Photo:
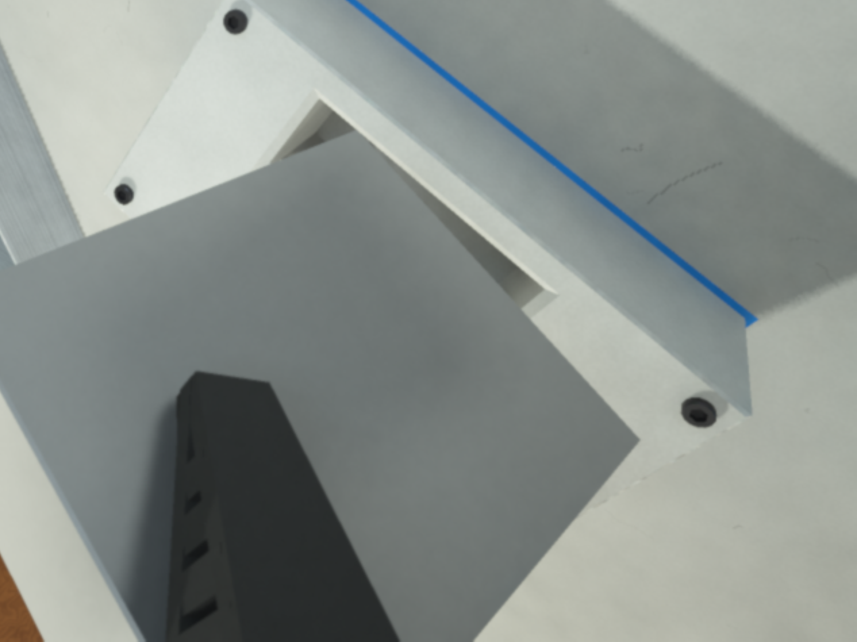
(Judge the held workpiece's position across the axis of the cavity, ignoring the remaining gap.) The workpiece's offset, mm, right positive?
19 mm

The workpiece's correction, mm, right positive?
-19 mm

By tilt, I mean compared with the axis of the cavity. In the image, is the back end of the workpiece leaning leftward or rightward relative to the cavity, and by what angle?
Leftward, 17°

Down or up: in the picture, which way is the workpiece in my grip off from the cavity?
up

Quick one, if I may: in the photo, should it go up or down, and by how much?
Down, 9 mm
